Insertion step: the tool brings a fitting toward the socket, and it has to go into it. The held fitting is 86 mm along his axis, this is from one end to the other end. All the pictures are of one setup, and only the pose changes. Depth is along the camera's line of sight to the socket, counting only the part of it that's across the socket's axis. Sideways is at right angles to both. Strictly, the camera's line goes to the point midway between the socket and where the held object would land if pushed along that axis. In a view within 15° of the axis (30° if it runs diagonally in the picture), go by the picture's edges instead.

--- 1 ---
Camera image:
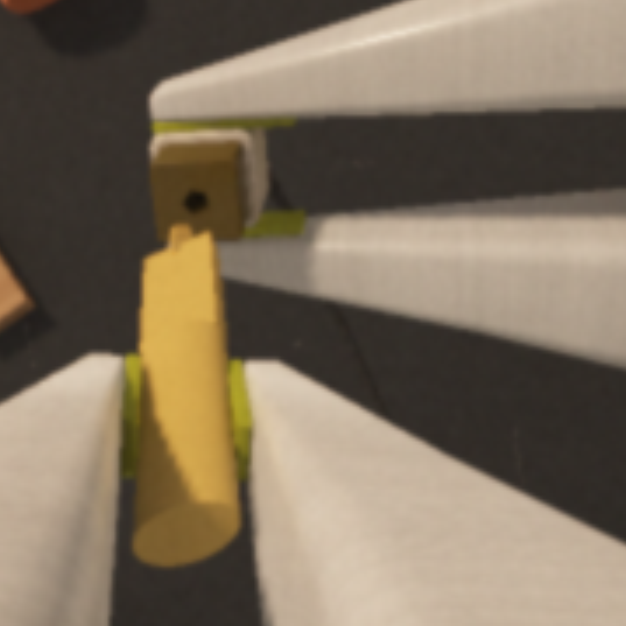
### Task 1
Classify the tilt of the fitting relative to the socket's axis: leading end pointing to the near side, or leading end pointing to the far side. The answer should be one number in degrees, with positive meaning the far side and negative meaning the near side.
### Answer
5
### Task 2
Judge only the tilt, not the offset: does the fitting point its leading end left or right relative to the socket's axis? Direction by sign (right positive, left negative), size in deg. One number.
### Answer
-8
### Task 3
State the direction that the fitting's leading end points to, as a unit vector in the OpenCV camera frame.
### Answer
[0.02, -0.48, 0.88]

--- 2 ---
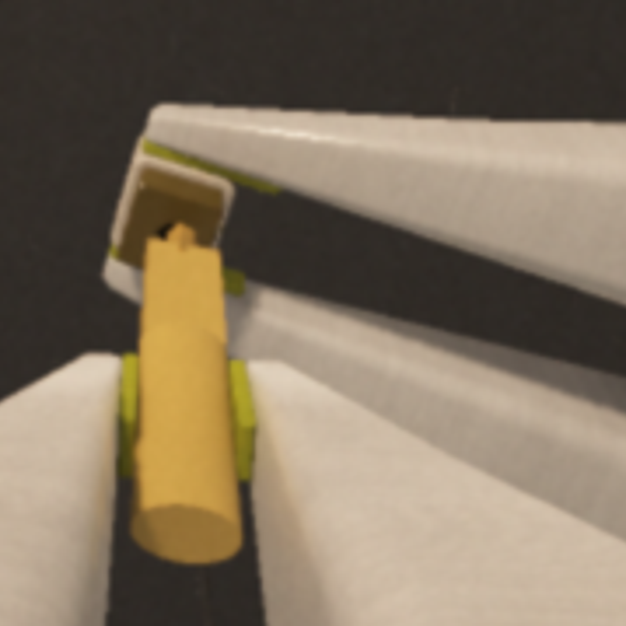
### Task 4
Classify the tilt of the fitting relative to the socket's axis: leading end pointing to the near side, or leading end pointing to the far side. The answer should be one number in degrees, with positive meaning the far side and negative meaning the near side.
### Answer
0
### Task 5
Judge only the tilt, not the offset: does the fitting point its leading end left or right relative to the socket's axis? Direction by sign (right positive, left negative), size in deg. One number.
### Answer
-3
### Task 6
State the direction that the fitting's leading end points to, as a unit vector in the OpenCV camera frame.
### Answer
[0.02, -0.48, 0.88]

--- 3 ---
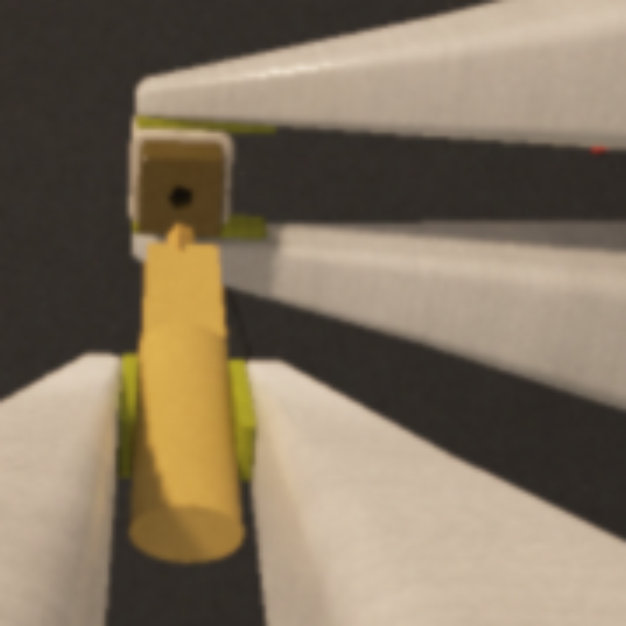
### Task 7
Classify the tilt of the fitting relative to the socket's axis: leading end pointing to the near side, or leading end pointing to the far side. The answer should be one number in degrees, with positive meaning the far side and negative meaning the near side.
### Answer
0
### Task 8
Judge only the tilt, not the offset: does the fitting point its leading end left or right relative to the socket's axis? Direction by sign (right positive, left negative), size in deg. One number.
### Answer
0
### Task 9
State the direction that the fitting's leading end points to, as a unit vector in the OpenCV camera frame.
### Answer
[0.02, -0.48, 0.88]

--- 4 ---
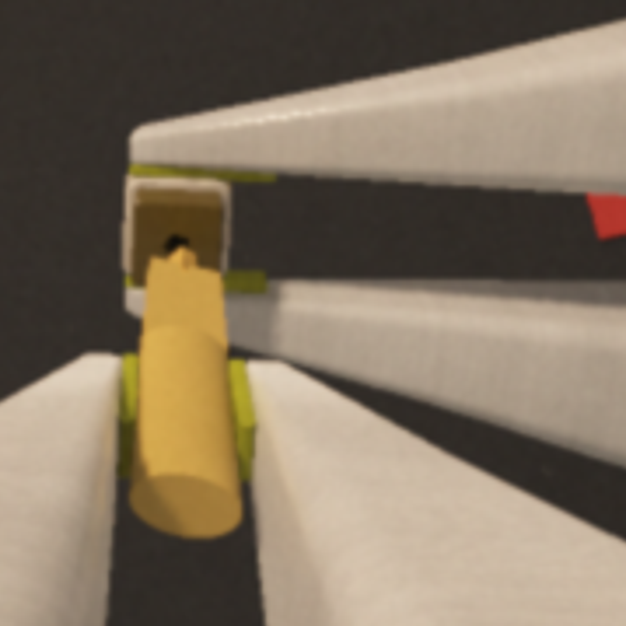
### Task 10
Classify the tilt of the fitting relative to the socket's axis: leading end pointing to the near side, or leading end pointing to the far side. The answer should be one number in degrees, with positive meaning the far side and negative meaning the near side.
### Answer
0
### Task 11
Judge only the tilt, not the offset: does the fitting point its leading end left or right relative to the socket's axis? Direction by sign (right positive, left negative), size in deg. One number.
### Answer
0
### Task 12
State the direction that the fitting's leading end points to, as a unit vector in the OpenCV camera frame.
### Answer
[0.02, -0.41, 0.91]

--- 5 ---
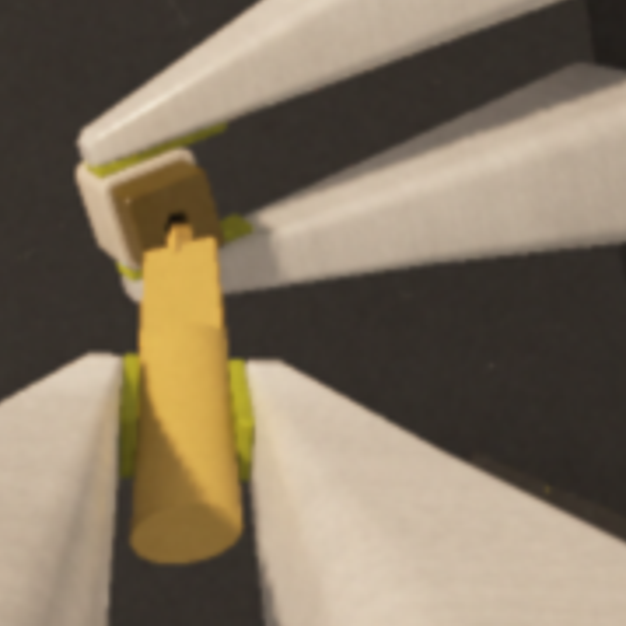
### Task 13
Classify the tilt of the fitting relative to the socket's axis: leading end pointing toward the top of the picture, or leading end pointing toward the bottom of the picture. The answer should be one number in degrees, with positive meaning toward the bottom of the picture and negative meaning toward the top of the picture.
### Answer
-6
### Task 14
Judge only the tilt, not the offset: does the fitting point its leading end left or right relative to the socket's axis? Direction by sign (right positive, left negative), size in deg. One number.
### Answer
19
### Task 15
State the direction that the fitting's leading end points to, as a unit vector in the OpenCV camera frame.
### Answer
[0.02, -0.48, 0.88]

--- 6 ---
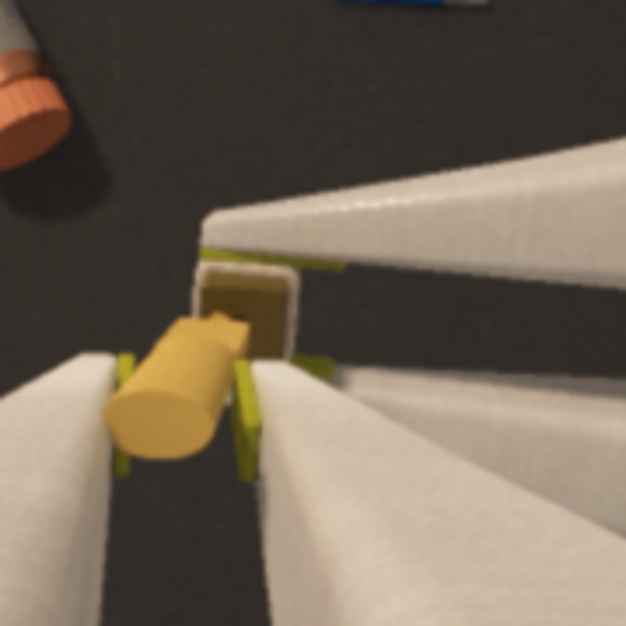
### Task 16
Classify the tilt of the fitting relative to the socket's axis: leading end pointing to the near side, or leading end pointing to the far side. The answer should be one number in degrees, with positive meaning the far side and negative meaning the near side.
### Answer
8
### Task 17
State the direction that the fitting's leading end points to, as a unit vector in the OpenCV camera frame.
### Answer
[0.12, -0.20, 0.97]

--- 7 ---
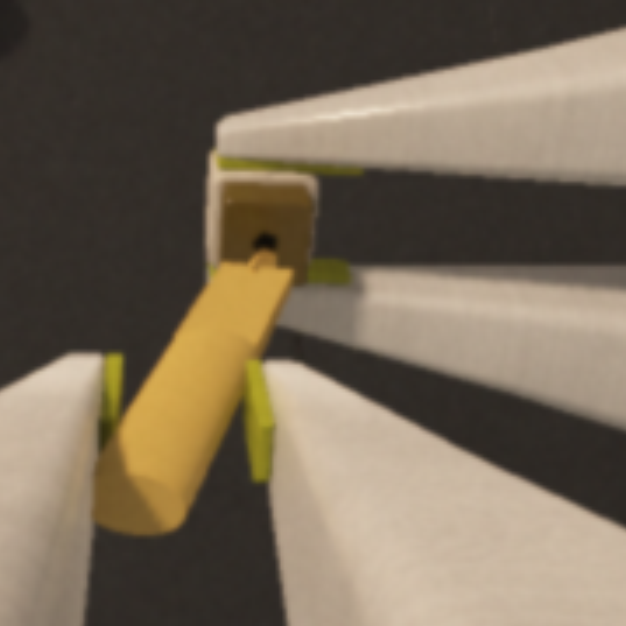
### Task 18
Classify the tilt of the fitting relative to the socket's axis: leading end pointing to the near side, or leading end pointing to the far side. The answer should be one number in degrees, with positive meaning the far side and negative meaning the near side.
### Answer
7
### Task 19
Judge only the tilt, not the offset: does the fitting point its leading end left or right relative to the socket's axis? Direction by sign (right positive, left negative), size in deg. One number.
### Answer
11
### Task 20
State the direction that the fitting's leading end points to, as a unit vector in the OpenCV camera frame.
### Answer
[0.23, -0.40, 0.89]

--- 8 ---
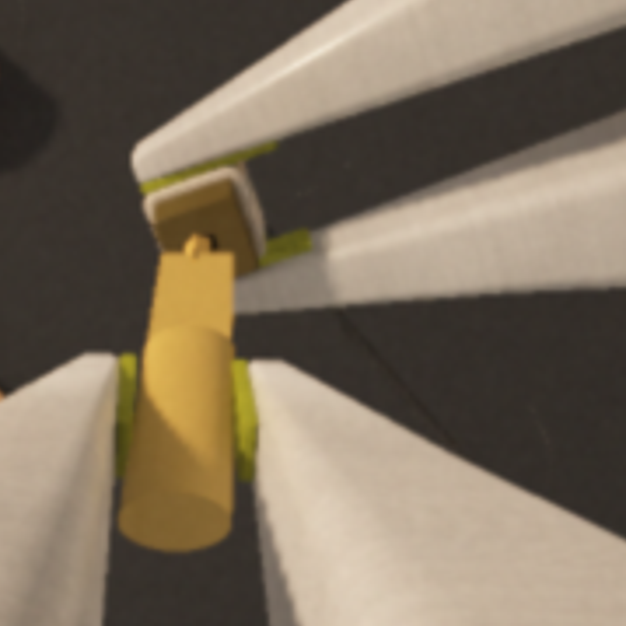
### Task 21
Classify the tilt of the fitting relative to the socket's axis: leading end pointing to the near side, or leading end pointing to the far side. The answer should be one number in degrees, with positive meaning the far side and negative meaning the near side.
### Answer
1
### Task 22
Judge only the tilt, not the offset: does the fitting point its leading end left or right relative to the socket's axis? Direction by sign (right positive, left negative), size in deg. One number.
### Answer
2
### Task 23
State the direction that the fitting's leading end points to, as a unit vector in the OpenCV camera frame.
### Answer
[0.06, -0.45, 0.89]
